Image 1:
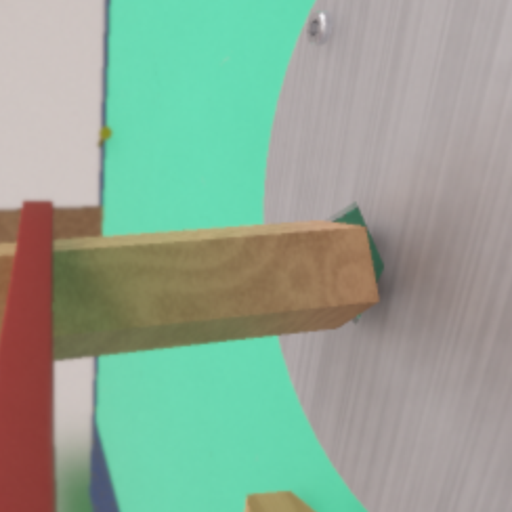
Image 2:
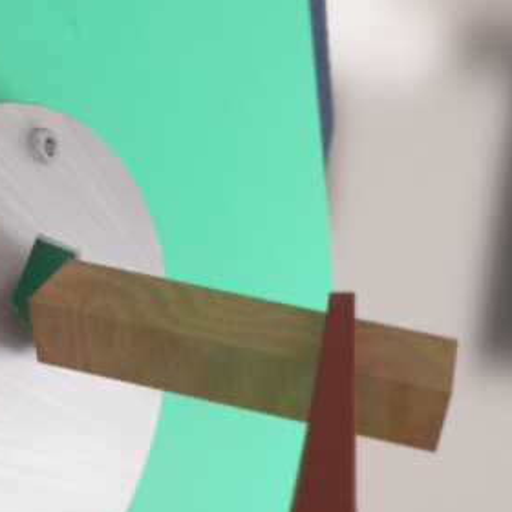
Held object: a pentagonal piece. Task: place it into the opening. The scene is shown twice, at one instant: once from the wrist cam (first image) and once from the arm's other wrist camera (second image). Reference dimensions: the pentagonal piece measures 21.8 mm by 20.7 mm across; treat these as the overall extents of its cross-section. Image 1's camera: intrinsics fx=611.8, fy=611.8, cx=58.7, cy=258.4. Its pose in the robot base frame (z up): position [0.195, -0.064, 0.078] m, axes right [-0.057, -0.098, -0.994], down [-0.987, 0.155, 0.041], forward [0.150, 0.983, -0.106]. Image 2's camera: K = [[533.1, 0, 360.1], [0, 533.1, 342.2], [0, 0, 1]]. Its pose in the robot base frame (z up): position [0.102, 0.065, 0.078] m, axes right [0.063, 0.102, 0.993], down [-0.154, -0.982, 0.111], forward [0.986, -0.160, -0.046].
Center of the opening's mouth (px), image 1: [344, 262]
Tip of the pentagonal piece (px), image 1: [339, 271]
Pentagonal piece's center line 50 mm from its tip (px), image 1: [88, 294]
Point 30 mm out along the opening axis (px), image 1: [199, 268]
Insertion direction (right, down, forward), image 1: [0.99, -0.04, 0.11]
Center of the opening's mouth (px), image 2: [53, 290]
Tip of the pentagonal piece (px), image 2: [64, 313]
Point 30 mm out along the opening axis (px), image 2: [193, 305]
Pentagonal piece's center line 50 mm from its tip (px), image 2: [298, 364]
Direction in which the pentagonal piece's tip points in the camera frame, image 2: [-0.97, -0.21, 0.08]
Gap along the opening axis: 3.9 mm
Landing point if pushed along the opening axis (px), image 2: [46, 311]
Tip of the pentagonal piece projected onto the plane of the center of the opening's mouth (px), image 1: [358, 270]
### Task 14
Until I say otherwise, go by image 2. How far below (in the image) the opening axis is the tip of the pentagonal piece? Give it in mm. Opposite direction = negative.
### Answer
4.6
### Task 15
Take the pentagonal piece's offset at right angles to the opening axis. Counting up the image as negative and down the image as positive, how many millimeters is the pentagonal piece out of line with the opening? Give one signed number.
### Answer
+4.6 mm
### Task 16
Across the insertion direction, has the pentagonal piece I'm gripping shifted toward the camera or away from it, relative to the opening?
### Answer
It has shifted toward the camera.
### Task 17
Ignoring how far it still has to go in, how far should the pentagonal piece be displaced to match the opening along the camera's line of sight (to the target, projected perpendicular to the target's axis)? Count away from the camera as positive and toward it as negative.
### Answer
+1.6 mm
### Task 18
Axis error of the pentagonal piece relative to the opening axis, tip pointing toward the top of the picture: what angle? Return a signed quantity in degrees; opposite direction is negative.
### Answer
5.6
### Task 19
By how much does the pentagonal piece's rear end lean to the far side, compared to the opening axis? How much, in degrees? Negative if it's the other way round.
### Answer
-2.3
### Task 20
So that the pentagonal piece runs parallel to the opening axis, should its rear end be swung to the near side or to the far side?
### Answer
Far side
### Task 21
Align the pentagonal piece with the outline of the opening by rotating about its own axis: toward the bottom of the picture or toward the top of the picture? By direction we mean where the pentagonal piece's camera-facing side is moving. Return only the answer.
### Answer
Down
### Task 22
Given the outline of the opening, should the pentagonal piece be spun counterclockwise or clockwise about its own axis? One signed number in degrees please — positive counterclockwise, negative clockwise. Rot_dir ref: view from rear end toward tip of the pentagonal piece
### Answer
23.6
